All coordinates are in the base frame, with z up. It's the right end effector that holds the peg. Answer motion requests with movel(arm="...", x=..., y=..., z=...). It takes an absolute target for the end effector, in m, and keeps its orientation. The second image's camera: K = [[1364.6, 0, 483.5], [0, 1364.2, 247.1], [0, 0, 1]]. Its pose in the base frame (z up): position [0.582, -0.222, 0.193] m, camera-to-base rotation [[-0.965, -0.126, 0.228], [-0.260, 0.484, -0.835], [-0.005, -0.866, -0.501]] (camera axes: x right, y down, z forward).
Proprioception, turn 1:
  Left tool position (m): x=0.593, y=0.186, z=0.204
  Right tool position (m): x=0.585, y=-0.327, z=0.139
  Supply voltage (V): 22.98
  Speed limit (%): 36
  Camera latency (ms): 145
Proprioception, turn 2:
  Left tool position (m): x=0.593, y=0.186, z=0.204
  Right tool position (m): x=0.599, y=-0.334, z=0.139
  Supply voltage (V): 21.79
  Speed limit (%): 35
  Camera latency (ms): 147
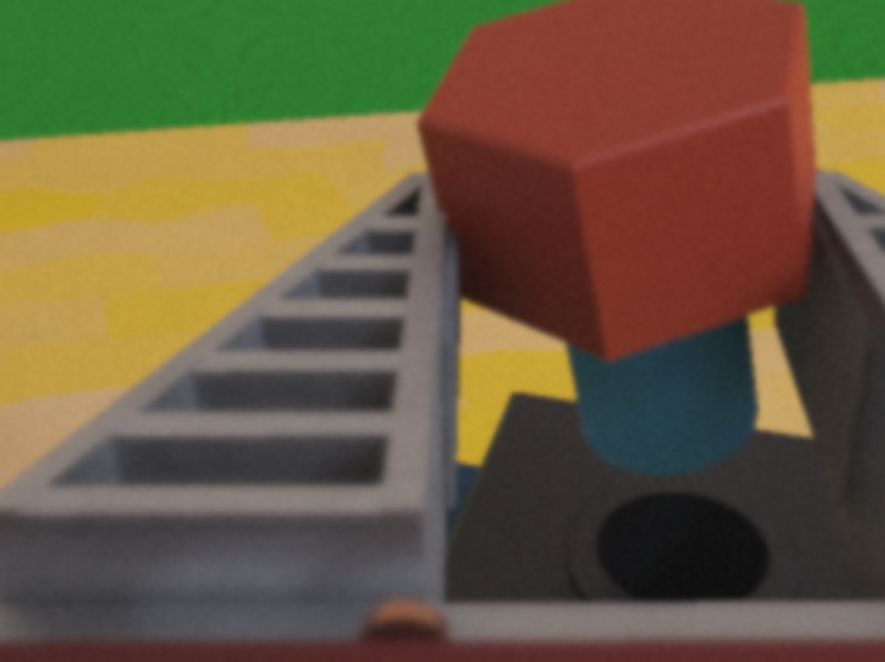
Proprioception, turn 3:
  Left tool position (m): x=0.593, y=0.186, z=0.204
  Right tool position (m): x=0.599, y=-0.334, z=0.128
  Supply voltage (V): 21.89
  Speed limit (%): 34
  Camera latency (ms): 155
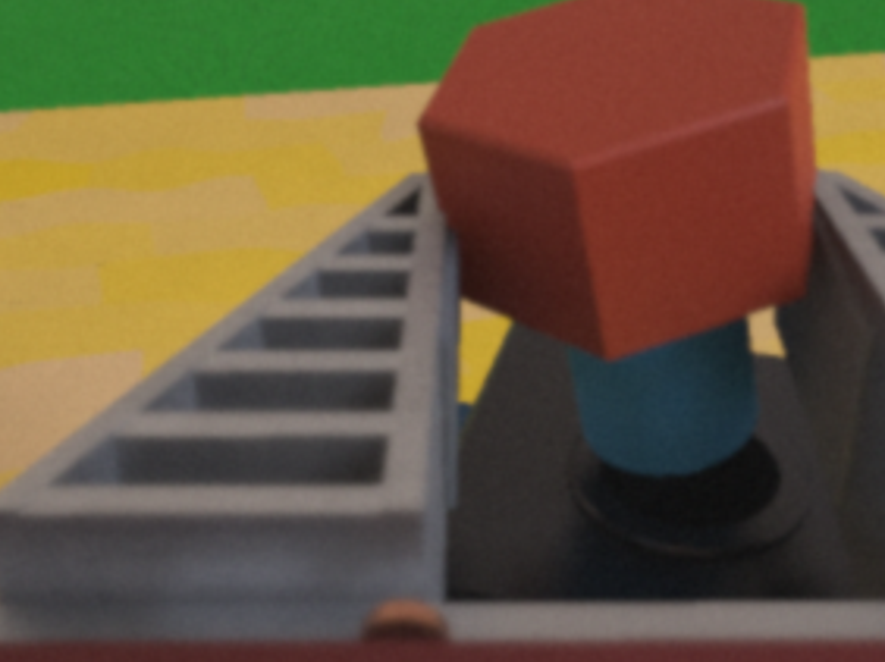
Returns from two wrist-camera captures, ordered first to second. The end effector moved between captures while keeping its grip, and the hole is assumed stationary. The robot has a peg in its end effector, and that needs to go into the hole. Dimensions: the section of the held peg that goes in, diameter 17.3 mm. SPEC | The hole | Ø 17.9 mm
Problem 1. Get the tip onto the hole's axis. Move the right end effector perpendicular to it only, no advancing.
movel(arm="right", x=0.597, y=-0.333, z=0.128)
